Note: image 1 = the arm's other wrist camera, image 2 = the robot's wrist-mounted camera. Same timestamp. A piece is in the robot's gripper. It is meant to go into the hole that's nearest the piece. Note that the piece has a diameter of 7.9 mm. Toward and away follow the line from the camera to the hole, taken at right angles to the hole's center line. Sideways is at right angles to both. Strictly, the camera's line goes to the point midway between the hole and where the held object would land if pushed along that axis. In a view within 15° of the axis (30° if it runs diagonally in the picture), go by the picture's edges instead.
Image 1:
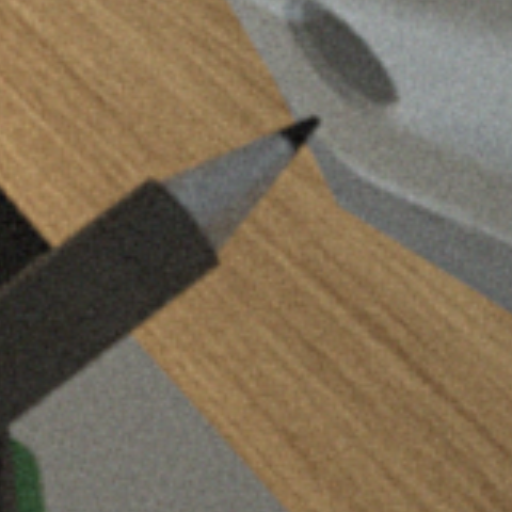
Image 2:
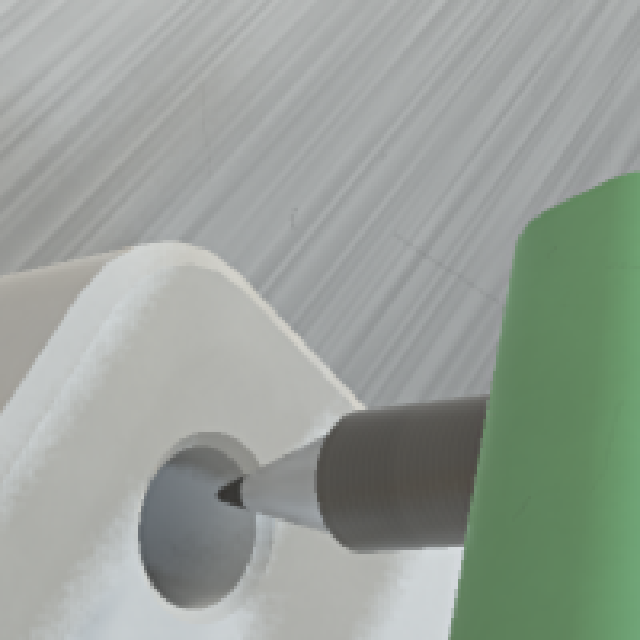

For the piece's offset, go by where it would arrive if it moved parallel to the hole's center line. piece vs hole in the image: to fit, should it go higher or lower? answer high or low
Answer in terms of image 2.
low

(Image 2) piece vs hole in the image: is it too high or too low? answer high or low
high

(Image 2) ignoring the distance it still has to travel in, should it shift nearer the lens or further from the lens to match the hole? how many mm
further from the lens, 2.1 mm

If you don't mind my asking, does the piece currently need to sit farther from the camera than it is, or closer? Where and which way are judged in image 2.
farther
